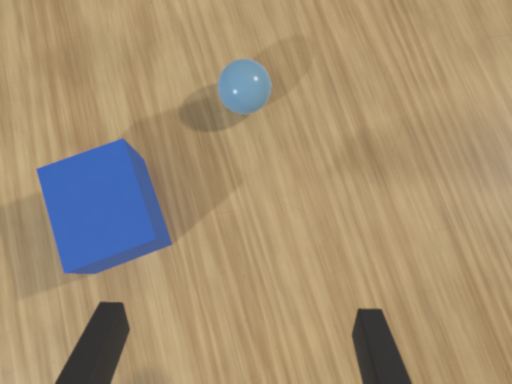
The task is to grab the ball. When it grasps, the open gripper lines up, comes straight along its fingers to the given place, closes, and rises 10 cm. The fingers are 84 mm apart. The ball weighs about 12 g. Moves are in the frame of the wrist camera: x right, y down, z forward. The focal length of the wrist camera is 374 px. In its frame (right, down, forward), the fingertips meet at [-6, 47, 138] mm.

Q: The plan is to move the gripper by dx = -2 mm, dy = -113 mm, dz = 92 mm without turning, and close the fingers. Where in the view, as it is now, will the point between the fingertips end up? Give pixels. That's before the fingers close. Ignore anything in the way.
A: [243, 85]

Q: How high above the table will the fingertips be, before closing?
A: 20 mm

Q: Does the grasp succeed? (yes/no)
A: yes
